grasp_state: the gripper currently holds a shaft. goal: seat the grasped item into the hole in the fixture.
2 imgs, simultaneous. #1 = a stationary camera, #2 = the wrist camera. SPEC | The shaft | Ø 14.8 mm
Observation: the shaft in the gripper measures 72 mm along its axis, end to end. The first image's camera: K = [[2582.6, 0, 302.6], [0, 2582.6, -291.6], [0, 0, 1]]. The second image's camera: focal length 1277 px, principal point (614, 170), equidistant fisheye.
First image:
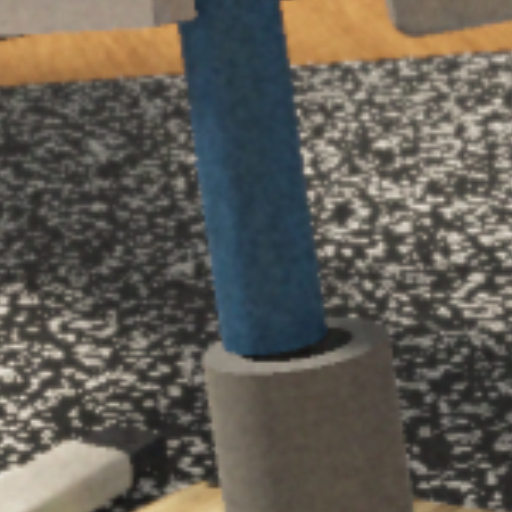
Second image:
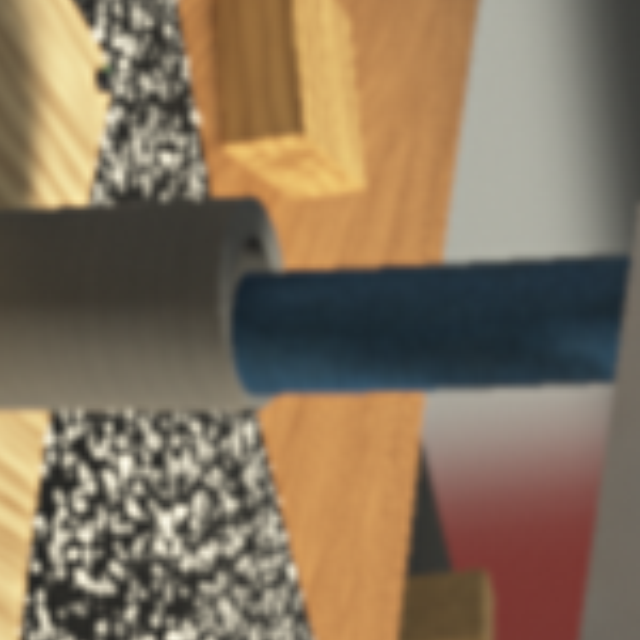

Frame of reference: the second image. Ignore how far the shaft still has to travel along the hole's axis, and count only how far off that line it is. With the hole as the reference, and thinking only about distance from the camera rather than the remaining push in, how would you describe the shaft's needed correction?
Further from the camera
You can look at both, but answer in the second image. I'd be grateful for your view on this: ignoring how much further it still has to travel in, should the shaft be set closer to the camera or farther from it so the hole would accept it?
farther
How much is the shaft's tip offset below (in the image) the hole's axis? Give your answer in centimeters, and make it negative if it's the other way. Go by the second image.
0.37
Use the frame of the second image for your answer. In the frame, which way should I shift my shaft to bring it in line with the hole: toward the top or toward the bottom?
top
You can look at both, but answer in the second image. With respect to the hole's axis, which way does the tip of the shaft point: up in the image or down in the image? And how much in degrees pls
0 degrees
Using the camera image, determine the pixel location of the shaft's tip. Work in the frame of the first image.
(275, 338)
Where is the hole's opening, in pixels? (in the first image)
(295, 344)
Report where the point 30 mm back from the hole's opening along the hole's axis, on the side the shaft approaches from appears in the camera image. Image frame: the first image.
(265, 130)
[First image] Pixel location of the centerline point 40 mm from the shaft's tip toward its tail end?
(235, 56)
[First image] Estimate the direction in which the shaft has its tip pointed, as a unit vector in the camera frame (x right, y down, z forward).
[0.14, 0.99, 0.02]
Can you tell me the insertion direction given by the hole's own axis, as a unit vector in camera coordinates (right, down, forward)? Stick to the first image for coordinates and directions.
[0.14, 0.99, 0.02]
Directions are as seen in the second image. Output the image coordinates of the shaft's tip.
(251, 333)
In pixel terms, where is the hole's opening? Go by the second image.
(256, 302)
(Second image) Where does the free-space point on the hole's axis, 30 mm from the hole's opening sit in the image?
(500, 292)
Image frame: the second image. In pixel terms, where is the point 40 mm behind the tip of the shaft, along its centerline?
(586, 320)
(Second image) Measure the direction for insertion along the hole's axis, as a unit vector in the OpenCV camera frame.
[-1.00, 0.06, 0.04]
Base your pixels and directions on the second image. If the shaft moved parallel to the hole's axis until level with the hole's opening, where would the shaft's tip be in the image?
(250, 333)
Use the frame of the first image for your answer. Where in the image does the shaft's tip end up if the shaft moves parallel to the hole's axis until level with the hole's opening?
(275, 339)
